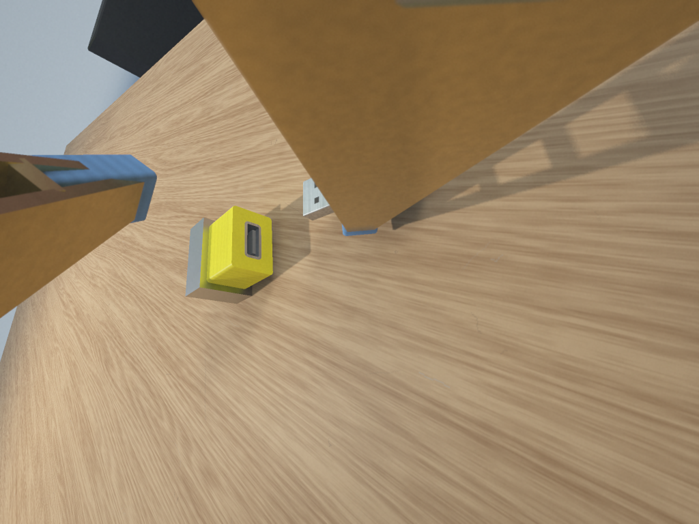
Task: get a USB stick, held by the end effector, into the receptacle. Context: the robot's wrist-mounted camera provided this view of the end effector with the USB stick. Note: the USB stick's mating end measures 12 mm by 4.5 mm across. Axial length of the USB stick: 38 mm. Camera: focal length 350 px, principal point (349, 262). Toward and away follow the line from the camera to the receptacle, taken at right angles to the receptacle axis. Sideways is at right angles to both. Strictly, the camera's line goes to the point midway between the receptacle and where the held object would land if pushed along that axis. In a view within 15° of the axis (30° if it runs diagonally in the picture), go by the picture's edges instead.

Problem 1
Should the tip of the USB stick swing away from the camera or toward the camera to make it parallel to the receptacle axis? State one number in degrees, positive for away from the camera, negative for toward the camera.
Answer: 1.7
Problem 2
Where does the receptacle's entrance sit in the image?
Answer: (253, 240)
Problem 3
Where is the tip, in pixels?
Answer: (307, 201)
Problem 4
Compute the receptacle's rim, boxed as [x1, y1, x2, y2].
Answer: [247, 223, 259, 257]
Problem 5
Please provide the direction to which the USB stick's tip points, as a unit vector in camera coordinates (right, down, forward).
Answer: [-0.81, 0.22, 0.54]
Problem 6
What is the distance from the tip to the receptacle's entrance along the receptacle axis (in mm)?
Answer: 31 mm
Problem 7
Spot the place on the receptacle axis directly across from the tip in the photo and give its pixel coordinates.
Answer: (308, 203)
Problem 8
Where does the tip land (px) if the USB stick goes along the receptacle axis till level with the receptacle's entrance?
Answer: (252, 238)
